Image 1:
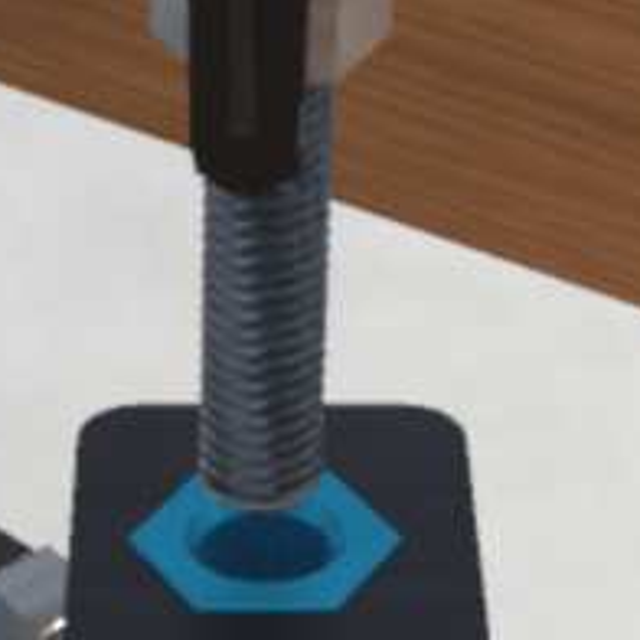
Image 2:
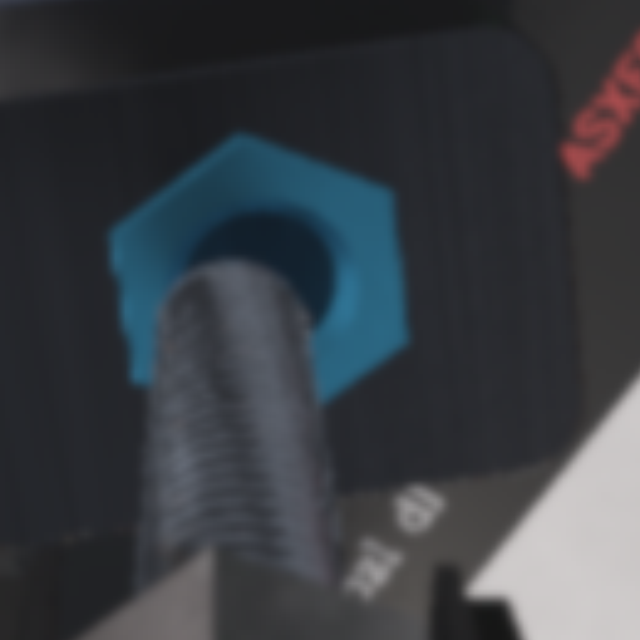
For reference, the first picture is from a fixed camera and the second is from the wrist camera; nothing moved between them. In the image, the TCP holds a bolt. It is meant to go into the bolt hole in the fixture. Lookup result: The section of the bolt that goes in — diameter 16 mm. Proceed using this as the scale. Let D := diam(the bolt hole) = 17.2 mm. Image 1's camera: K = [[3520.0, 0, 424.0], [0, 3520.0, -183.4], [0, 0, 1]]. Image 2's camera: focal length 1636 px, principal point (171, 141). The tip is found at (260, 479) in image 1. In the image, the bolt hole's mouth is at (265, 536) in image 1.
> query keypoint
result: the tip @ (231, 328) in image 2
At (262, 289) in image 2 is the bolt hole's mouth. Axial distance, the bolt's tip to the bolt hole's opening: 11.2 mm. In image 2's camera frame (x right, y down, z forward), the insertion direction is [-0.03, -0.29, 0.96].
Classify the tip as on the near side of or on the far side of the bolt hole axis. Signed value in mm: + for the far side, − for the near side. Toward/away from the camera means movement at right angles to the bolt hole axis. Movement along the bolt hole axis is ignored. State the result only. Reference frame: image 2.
-1.0
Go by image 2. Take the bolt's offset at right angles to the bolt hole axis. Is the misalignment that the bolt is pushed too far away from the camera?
No
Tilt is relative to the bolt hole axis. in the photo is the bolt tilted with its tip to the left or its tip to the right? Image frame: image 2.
right
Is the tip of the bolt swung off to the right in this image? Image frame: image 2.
Yes.
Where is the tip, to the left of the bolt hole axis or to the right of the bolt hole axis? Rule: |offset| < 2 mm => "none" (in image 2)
left
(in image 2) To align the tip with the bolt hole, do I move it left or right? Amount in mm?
4.0 mm right
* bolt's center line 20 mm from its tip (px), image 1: (263, 346)
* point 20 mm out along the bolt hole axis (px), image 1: (267, 403)
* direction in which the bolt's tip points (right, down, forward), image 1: [-0.04, 0.91, 0.42]
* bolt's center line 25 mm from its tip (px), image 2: (235, 445)
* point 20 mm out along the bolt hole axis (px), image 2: (278, 366)
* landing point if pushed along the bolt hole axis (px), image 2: (225, 287)
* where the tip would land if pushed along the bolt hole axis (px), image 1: (258, 553)
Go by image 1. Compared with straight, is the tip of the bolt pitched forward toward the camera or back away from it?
The tip is pitched back away from the camera.
